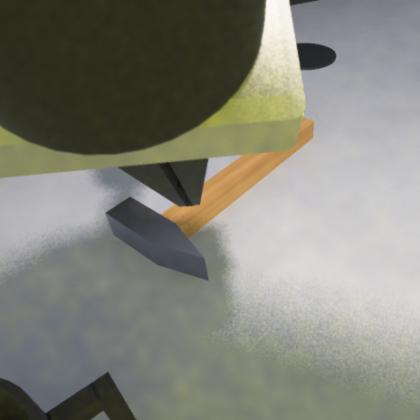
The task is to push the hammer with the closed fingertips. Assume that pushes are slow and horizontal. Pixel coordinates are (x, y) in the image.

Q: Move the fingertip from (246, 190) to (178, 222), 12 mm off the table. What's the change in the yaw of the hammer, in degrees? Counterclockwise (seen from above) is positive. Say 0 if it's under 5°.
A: 18
